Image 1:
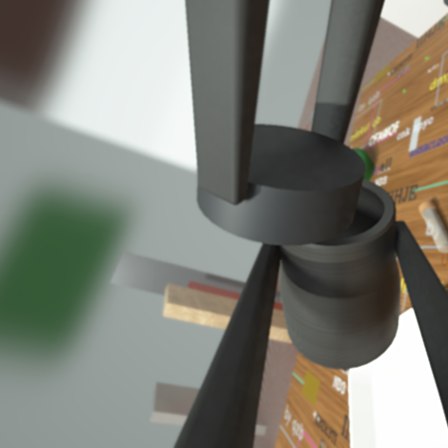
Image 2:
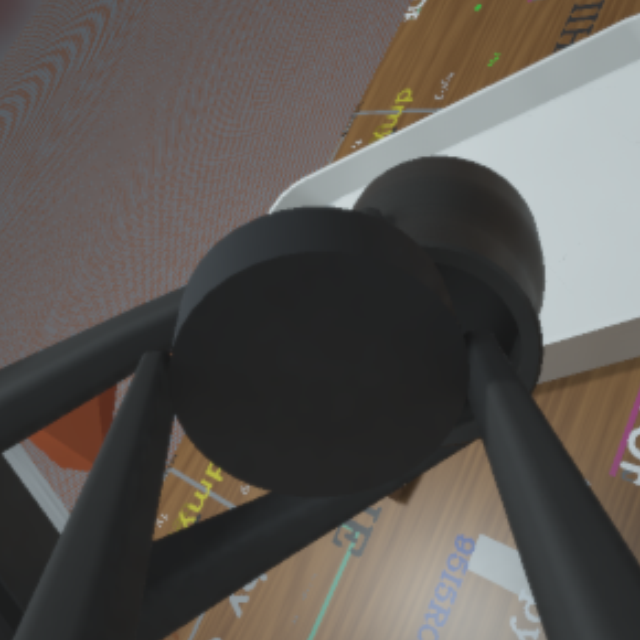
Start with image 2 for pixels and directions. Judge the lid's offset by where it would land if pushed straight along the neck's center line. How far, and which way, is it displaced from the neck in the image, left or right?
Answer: 19 mm left
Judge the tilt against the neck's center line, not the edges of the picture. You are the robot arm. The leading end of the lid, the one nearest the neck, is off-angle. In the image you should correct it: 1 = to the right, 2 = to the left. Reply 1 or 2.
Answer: 1
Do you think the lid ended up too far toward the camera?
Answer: Yes
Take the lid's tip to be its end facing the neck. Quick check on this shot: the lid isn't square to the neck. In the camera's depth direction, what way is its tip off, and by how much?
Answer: Toward the camera, 6°
